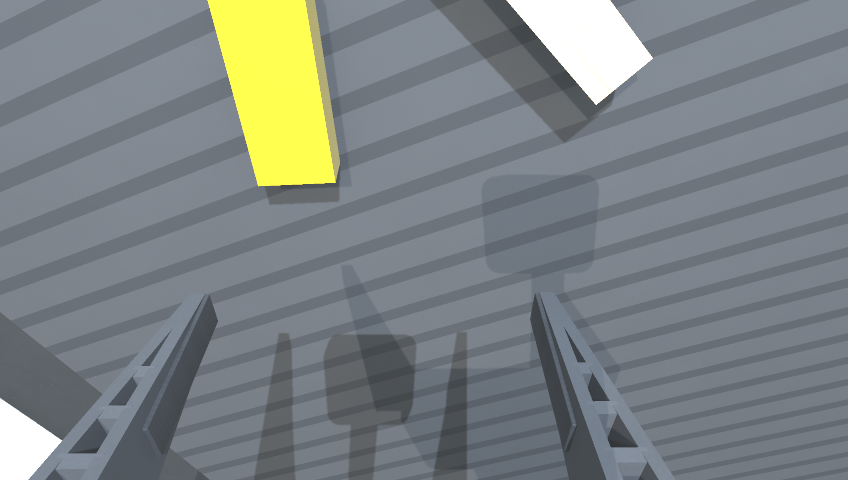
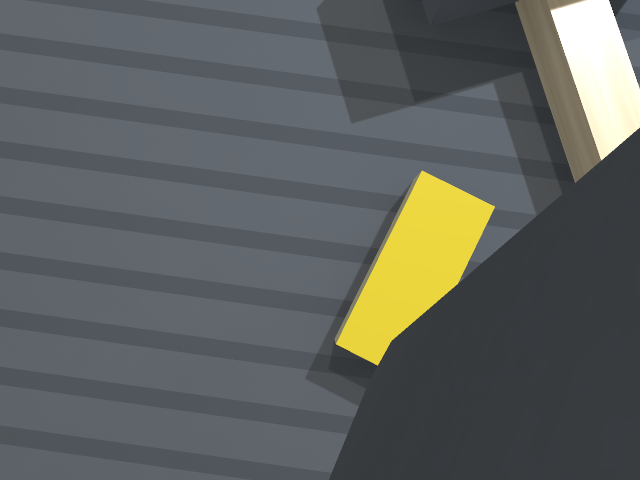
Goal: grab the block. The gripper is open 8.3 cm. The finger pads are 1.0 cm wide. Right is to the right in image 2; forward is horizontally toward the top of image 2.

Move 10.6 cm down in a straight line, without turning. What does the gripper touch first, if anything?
The block
